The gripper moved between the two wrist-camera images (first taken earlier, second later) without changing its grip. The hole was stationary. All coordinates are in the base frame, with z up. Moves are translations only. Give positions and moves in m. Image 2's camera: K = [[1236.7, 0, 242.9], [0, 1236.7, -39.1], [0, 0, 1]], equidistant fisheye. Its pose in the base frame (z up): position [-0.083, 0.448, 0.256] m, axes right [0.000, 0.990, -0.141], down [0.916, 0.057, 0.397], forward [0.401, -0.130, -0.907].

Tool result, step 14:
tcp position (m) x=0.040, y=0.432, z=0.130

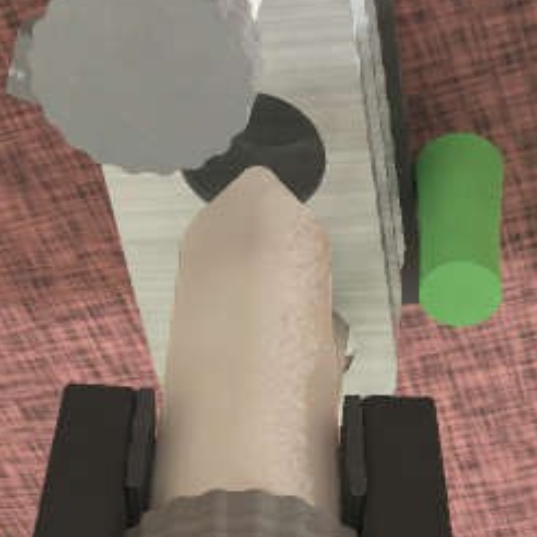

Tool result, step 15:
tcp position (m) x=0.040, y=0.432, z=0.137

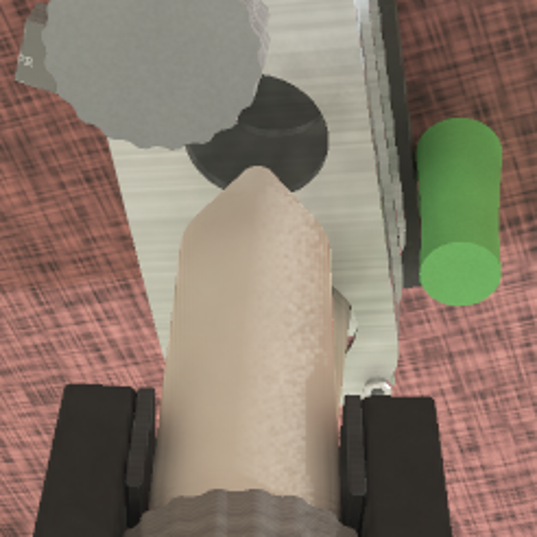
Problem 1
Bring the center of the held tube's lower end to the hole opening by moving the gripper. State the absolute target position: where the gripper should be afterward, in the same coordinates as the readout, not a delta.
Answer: x=0.041, y=0.429, z=0.121
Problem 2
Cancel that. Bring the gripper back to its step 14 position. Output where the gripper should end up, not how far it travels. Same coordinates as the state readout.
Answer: x=0.040, y=0.432, z=0.130
